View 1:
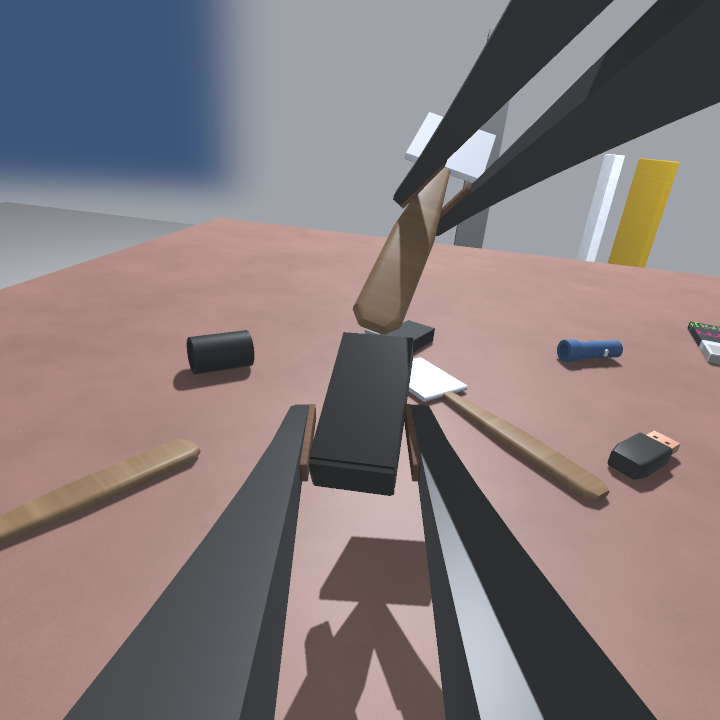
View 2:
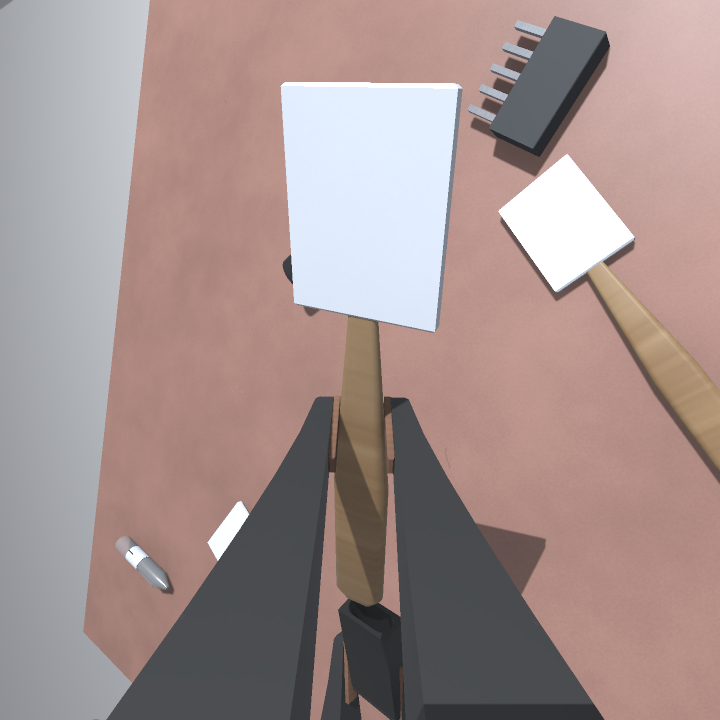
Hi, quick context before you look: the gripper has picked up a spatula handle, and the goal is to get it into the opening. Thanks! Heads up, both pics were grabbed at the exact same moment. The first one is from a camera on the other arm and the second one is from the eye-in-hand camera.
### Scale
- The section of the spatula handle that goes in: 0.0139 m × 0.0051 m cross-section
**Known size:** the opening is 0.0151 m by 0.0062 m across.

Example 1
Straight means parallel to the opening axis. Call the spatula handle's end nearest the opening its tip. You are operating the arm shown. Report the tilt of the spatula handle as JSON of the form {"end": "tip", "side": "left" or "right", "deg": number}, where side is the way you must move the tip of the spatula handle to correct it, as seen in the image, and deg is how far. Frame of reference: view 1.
{"end": "tip", "side": "right", "deg": 8}
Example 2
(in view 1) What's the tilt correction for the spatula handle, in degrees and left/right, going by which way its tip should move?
8° right
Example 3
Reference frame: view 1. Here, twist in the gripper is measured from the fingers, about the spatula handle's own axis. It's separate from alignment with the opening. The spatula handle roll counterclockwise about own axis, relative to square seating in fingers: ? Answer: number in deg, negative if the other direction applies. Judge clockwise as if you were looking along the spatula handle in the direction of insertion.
-25
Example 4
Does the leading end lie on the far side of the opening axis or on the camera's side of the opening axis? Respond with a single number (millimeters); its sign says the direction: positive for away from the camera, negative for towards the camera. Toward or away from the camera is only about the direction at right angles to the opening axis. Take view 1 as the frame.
-0.6
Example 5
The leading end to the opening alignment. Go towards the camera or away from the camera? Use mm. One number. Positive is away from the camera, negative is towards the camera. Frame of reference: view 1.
0.6
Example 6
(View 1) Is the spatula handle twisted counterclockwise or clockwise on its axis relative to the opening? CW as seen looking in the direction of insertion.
Counterclockwise
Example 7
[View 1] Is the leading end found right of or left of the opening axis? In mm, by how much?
Left, 2.6 mm
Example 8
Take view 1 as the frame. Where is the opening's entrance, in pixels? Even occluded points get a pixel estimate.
(378, 346)
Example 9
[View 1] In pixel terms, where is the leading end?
(372, 326)
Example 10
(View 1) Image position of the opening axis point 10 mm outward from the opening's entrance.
(384, 320)
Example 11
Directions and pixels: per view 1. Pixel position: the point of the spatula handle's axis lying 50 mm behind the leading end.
(418, 224)
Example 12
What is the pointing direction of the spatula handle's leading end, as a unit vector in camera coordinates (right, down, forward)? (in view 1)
[-0.31, 0.71, -0.63]
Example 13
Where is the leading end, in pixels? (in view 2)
(359, 597)
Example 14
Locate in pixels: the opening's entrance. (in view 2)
(370, 614)
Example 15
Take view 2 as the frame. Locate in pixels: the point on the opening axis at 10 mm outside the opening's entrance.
(366, 589)
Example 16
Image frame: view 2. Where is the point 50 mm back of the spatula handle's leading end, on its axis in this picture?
(361, 463)
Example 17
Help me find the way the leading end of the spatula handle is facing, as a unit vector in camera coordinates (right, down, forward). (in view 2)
[-0.01, 0.87, 0.50]
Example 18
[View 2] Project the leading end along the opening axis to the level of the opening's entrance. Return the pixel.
(361, 612)
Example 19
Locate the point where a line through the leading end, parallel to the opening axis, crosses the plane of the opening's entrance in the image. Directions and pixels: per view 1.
(368, 343)
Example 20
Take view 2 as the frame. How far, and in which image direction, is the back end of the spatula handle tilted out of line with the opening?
6° to the right
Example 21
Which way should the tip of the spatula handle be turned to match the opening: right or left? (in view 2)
Right
